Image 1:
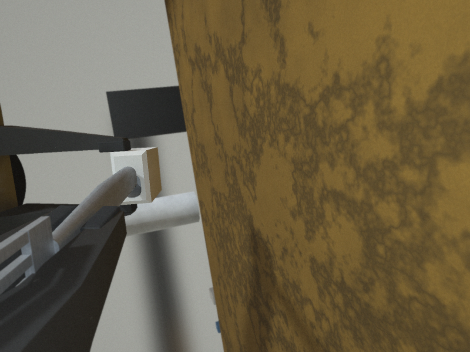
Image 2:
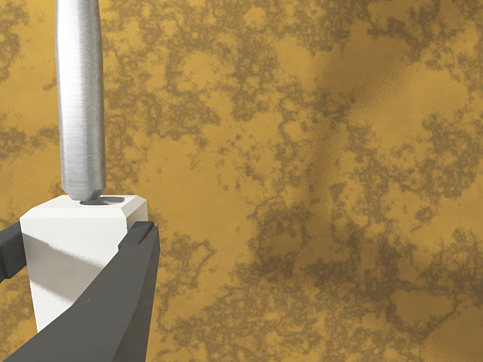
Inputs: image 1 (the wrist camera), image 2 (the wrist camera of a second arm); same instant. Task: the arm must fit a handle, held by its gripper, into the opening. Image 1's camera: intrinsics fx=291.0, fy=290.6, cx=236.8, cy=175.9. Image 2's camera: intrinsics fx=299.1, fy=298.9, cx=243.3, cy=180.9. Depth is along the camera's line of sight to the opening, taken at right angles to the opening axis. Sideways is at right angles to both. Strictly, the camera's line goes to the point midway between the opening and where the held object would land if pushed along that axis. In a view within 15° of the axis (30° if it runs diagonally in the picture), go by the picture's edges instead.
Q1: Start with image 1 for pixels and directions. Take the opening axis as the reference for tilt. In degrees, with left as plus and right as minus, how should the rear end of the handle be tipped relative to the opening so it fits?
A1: +3.2°
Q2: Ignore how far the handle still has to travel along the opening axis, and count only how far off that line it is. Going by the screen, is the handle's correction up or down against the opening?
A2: The correction is down on the screen.
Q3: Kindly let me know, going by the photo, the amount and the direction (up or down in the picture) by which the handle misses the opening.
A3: Up, 5.9 mm
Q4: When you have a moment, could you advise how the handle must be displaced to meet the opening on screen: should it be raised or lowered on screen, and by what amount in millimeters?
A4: Lowered, 5.9 mm
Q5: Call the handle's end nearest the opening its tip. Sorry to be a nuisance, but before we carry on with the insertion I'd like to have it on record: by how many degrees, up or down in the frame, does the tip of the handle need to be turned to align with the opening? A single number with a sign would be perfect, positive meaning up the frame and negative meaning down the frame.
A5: -2.3°
